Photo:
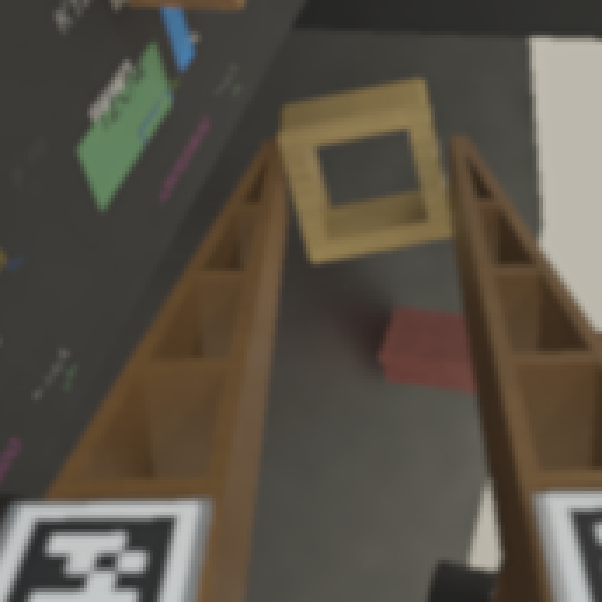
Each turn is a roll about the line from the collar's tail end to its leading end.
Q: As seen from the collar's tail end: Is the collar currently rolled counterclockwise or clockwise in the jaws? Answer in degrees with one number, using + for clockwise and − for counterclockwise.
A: -11
